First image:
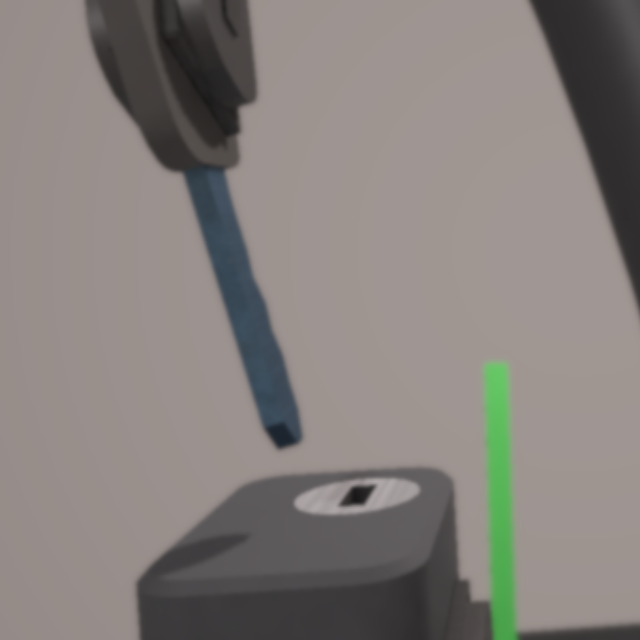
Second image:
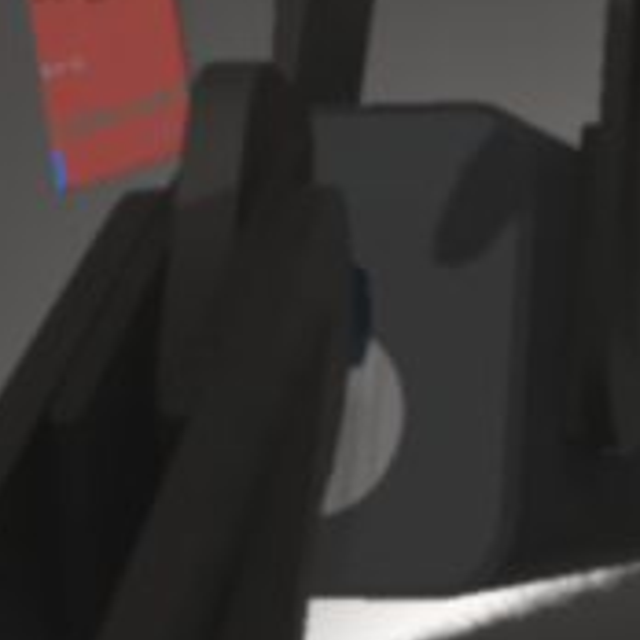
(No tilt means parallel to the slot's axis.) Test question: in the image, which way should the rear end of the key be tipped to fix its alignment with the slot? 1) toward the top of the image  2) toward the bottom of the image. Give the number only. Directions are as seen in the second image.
2
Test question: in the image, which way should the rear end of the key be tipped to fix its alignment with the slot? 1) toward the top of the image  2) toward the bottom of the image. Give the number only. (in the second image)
2
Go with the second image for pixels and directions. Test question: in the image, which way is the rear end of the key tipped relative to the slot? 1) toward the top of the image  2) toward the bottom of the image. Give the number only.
1
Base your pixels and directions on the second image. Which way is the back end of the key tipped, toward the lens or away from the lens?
Toward the lens
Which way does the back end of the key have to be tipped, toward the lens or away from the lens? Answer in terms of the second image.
Away from the lens
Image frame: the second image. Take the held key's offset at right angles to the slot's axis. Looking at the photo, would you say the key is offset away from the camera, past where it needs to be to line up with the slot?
No
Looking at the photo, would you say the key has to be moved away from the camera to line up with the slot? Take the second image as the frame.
Yes
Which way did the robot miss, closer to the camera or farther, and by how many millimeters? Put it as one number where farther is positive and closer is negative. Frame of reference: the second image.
-4.7 mm
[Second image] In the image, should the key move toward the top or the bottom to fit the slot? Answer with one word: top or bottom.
bottom
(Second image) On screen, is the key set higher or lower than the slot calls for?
higher
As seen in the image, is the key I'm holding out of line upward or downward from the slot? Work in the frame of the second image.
upward
